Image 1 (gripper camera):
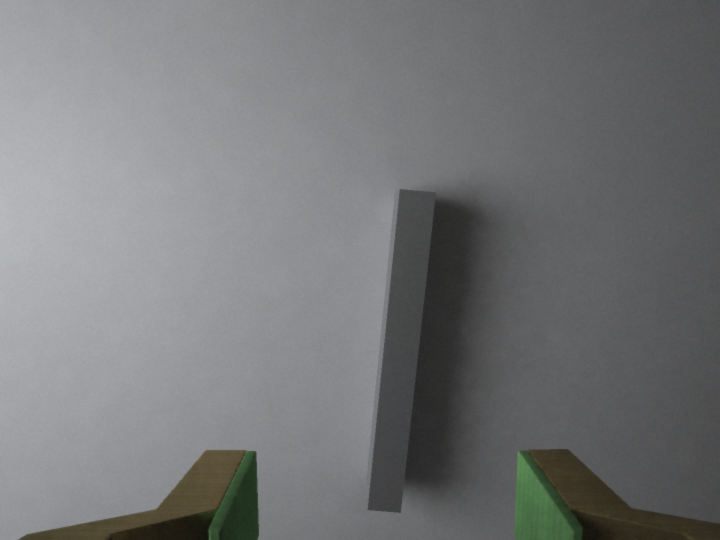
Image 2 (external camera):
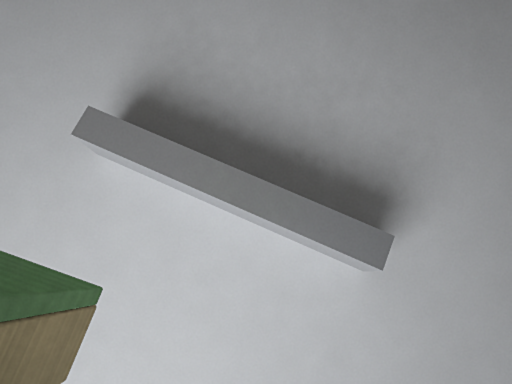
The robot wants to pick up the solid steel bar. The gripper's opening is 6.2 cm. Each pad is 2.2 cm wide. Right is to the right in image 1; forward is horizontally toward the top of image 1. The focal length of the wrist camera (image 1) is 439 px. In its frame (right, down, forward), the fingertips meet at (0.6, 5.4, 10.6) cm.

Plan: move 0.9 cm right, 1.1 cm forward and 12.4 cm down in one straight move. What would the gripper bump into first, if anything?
Nothing
